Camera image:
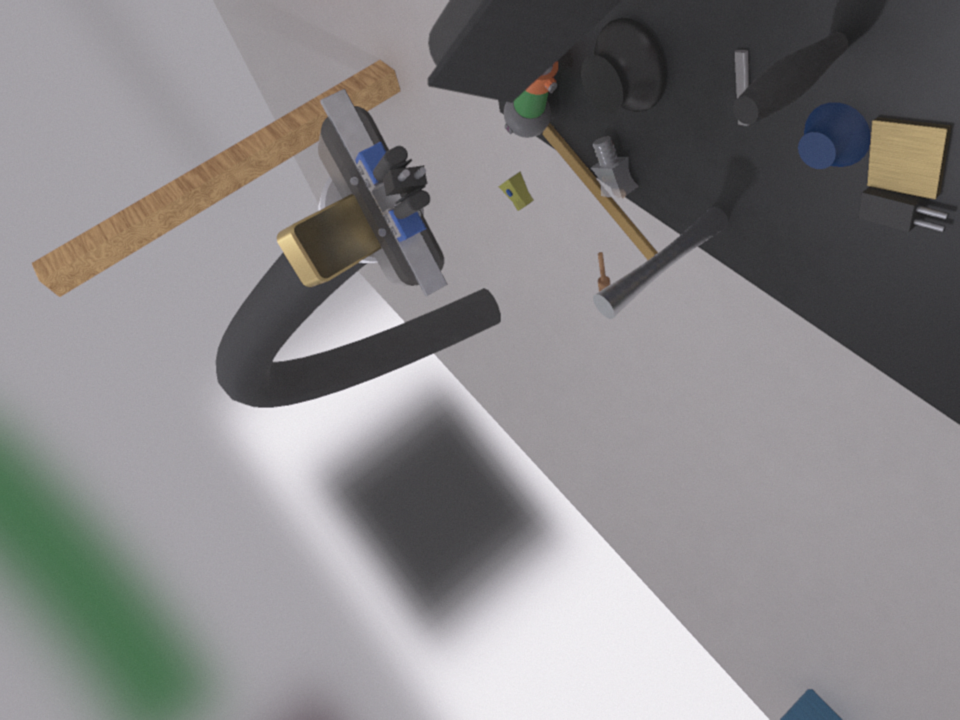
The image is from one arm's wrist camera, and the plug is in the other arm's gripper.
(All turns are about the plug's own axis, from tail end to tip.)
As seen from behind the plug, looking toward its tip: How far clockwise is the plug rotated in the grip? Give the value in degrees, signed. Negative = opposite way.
-18
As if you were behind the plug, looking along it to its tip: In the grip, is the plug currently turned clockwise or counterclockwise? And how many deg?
counterclockwise, 18 degrees
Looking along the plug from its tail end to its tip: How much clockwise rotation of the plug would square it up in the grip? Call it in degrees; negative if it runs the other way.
18
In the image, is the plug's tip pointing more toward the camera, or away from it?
toward
